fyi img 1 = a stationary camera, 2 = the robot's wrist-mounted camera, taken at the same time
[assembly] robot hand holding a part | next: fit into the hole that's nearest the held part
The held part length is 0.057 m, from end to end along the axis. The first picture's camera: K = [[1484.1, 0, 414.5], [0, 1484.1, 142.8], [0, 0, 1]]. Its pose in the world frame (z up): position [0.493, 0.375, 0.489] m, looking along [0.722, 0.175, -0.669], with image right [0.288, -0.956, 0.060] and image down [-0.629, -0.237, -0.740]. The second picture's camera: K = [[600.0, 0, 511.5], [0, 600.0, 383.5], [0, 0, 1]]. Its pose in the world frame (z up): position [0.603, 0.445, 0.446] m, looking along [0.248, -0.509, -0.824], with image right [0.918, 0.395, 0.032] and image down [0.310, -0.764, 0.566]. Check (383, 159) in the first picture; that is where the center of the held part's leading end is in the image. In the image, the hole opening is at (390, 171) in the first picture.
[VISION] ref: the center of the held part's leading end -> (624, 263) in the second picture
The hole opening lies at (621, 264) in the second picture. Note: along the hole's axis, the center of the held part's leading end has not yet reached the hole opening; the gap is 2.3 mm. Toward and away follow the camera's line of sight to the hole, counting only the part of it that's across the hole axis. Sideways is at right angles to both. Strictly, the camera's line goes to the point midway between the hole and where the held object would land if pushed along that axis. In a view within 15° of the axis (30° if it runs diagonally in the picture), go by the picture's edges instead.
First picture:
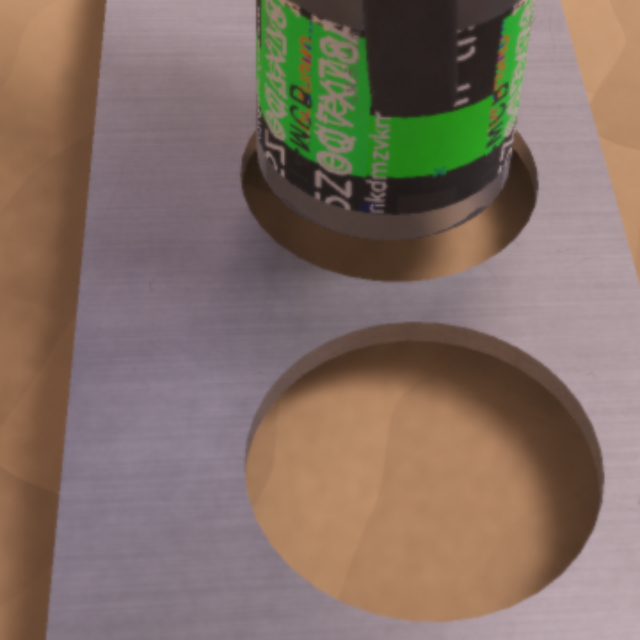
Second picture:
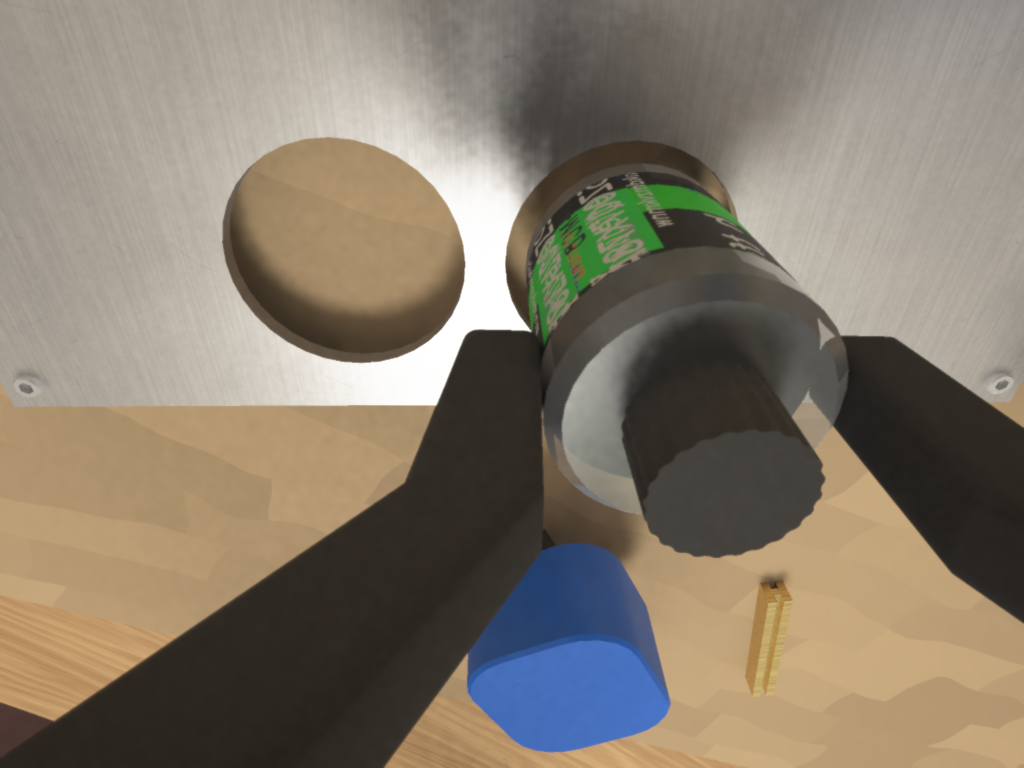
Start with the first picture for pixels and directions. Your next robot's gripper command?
It's lined up and straight, so guide it straight in.
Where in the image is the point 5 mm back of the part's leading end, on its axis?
(385, 133)
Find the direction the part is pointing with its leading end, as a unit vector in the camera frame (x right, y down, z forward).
[-0.07, 0.74, 0.67]
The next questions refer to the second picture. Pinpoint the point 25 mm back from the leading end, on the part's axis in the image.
(657, 335)
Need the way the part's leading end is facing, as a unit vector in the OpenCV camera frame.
[-0.03, -0.57, 0.82]
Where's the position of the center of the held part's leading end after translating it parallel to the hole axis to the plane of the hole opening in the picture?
(622, 258)
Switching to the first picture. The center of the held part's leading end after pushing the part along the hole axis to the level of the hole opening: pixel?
(382, 171)
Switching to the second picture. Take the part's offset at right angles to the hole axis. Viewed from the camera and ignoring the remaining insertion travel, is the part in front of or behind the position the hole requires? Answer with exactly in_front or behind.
in_front
